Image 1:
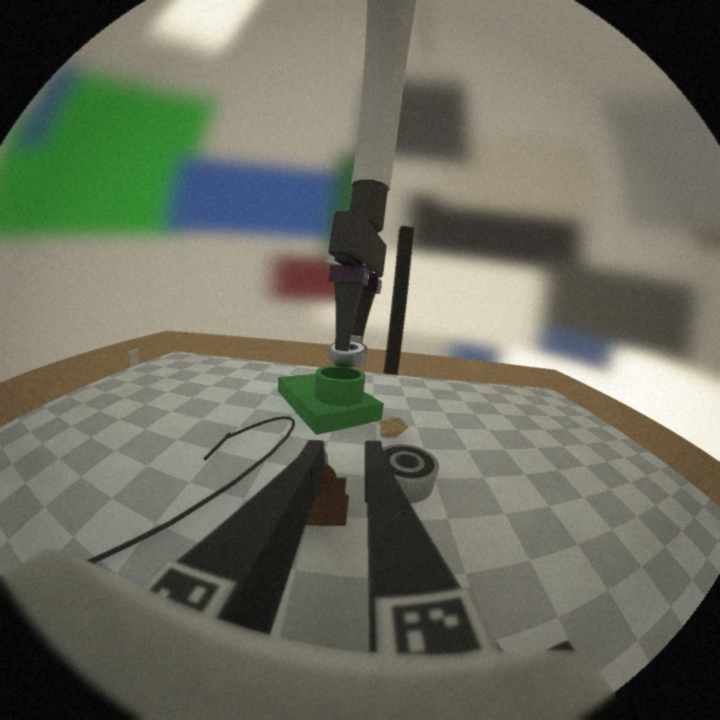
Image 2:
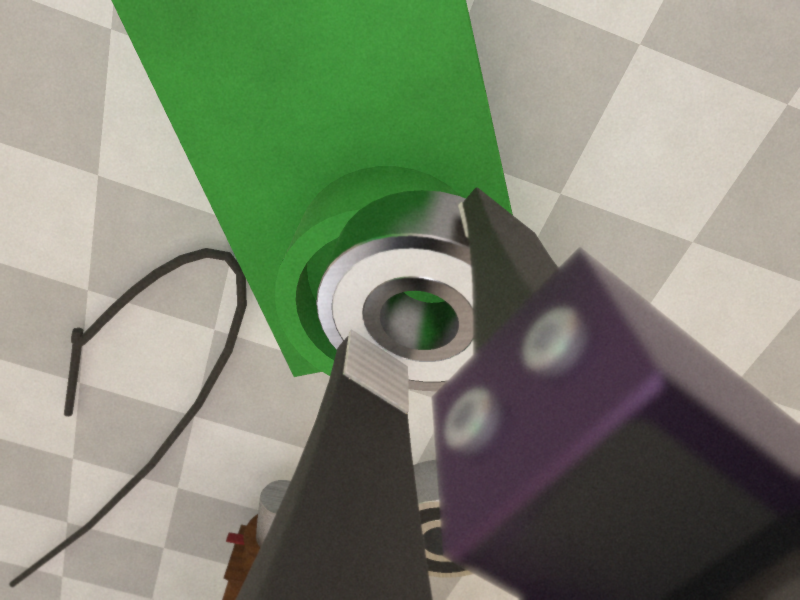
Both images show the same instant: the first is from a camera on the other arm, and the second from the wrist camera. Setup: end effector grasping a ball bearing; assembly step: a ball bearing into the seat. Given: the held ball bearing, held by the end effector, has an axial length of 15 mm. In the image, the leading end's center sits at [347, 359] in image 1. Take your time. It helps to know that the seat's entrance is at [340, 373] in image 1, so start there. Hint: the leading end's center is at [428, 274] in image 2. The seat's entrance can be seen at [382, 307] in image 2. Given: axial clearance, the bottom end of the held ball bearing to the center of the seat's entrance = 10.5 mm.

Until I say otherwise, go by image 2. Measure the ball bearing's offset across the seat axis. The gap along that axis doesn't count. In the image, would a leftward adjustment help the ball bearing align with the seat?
Yes

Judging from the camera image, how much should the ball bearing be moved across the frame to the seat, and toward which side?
10 mm toward the left
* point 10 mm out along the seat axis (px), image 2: [378, 331]
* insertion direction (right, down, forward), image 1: [-0.10, 0.97, 0.24]

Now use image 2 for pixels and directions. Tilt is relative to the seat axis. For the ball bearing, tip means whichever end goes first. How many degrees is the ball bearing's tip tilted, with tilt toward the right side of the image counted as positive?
5°

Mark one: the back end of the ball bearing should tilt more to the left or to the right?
right
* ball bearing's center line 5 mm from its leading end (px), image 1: [347, 355]

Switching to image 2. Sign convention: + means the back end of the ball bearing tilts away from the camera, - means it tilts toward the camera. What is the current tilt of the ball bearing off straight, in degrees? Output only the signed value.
+9

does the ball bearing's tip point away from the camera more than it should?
no
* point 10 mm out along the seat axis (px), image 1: [341, 363]
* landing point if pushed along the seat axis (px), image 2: [430, 251]

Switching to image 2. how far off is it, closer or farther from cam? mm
closer, 17 mm

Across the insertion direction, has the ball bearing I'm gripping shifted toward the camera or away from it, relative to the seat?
It has shifted toward the camera.
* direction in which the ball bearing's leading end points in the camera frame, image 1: [-0.04, 0.92, 0.40]
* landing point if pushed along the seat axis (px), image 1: [346, 368]

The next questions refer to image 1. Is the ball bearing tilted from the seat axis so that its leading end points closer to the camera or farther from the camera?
farther

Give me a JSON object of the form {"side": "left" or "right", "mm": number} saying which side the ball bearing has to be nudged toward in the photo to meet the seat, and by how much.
{"side": "left", "mm": 6}

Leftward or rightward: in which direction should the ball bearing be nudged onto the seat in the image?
Leftward

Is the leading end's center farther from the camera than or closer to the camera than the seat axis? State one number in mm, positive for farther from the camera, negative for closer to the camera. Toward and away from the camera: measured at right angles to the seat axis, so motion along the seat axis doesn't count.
18

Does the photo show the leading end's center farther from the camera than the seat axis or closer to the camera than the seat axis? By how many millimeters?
18 mm farther
